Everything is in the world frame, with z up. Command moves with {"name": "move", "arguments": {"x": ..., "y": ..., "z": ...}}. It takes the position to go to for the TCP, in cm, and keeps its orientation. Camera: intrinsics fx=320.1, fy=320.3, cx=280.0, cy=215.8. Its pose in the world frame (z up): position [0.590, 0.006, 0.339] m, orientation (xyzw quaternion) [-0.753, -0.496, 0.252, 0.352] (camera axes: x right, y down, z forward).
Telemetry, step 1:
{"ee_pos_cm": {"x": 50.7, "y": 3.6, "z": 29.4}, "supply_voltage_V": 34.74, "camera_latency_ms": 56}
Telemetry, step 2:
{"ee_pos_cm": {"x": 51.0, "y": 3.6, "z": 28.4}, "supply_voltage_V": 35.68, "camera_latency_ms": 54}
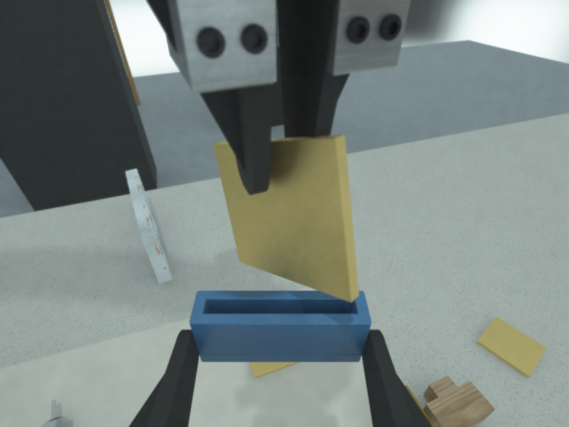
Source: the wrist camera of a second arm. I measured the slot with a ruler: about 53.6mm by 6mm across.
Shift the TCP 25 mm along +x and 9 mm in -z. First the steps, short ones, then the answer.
Now at {"x": 51.0, "y": 3.6, "z": 28.4}
Move by {"x": 2.5, "y": 0.0, "z": -0.9}
x: 51.0 + 2.5 = 53.5
y: 3.6 + 0.0 = 3.6
z: 28.4 - 0.9 = 27.5
So: {"name": "move", "arguments": {"x": 53.5, "y": 3.6, "z": 27.5}}
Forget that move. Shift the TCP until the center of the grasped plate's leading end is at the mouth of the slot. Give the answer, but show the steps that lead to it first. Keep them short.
Now at {"x": 51.0, "y": 3.6, "z": 28.4}
Move by {"x": 0.4, "y": -0.6, "z": -0.9}
x: 51.0 + 0.4 = 51.4
y: 3.6 - 0.6 = 3.0
z: 28.4 - 0.9 = 27.5
So: {"name": "move", "arguments": {"x": 51.4, "y": 3.0, "z": 27.5}}
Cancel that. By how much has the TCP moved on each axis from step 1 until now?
{"x": 0.3, "y": 0.0, "z": -1.0}
